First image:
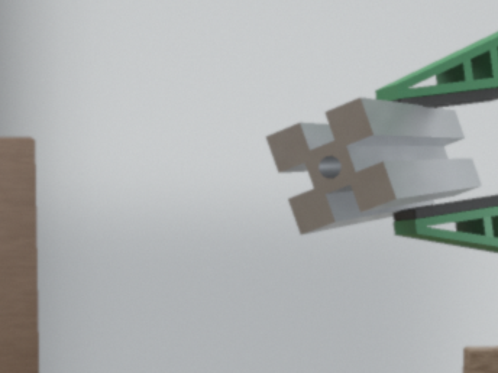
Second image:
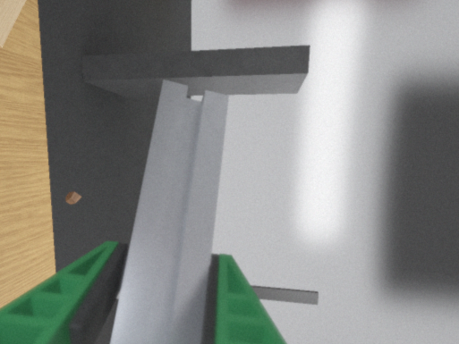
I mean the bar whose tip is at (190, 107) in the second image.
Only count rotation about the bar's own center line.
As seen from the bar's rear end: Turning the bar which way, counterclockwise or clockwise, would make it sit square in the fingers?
counterclockwise
